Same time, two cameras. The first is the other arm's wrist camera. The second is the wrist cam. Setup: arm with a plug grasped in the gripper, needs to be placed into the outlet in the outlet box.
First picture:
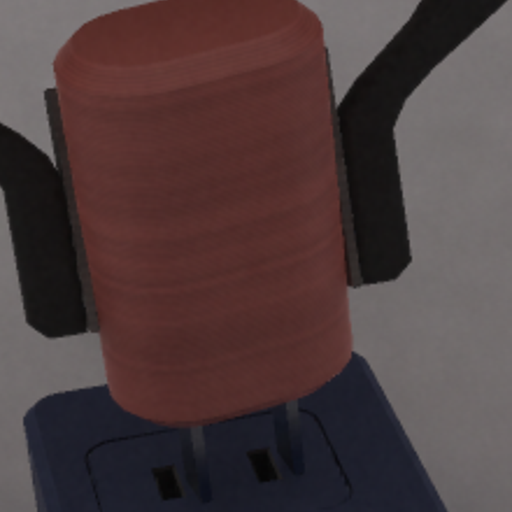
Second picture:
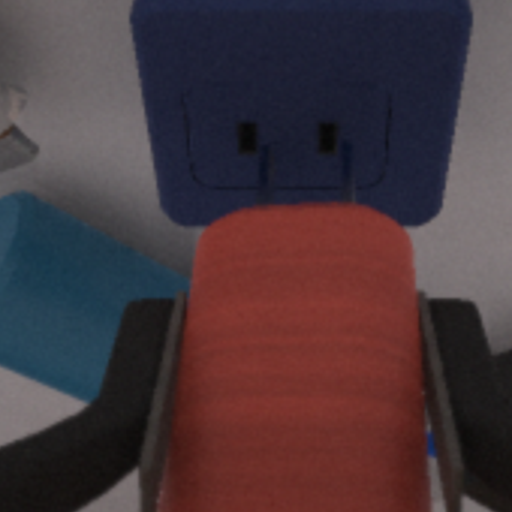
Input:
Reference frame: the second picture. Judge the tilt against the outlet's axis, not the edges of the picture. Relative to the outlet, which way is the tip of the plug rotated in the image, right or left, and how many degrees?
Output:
Right, 2.1 degrees

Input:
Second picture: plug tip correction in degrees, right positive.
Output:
-2.1

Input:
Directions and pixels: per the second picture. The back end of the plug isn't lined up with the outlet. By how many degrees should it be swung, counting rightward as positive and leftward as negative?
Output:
+2.1°

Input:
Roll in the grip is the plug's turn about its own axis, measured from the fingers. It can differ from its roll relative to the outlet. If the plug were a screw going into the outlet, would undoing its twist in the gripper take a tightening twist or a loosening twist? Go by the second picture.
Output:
It would take a tightening twist of 7.6 degrees.

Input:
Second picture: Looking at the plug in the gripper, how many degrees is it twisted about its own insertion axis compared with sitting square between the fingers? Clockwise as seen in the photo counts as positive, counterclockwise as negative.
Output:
-7.6°

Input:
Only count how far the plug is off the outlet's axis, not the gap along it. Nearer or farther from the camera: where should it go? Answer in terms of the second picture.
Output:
nearer

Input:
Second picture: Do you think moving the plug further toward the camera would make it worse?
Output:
No

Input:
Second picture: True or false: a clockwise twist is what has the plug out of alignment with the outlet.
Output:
False

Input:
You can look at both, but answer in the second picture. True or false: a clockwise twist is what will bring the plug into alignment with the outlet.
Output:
True

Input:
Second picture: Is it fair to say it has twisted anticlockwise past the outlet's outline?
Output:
Yes

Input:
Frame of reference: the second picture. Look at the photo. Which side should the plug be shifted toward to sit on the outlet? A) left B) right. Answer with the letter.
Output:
A

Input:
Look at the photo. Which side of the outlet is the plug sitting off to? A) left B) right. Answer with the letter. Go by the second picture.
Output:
B

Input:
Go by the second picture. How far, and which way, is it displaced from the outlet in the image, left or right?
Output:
3.3 mm right
